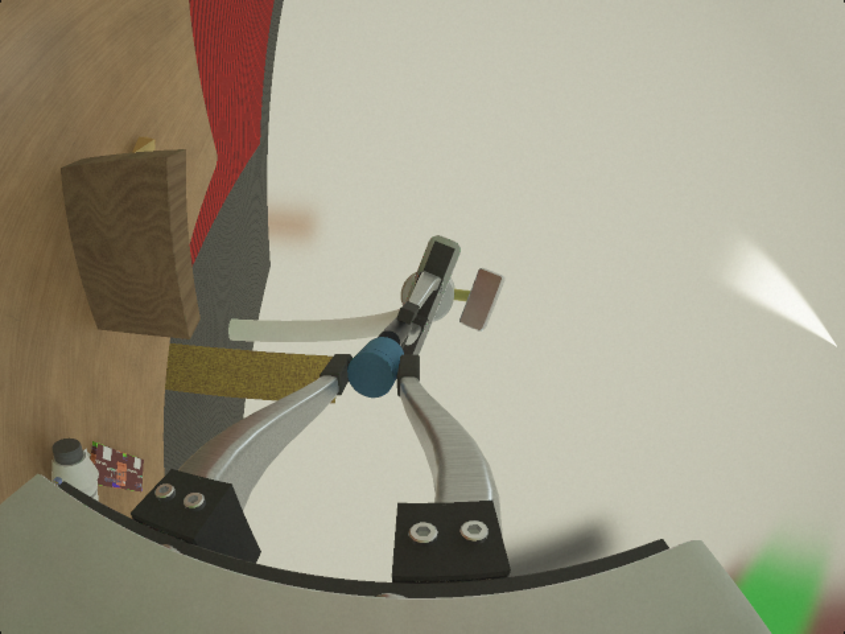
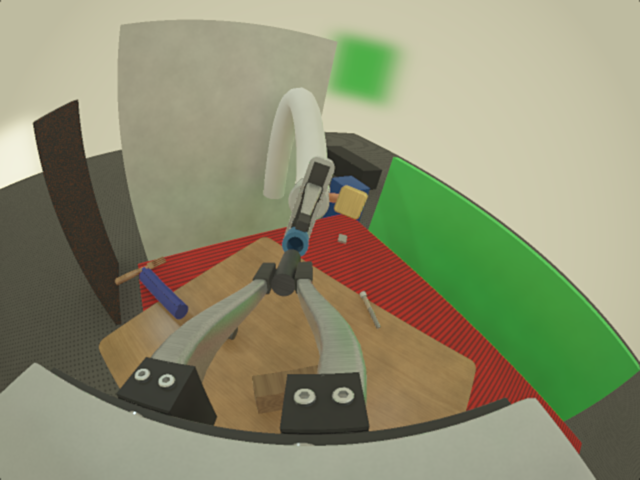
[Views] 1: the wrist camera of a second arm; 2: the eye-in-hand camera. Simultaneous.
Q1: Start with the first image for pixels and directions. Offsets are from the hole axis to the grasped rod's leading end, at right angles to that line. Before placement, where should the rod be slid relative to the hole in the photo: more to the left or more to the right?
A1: It should be slid more to the right.

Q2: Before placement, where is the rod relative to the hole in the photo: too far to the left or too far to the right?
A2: It's too far to the left.
